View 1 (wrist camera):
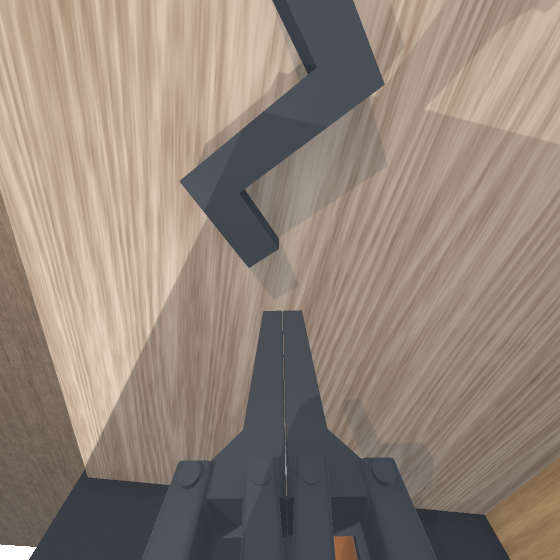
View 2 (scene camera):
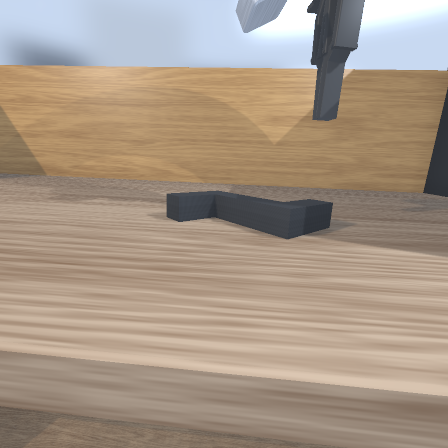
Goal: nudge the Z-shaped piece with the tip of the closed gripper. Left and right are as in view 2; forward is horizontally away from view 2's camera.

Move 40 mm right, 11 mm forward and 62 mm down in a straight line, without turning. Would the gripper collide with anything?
No.
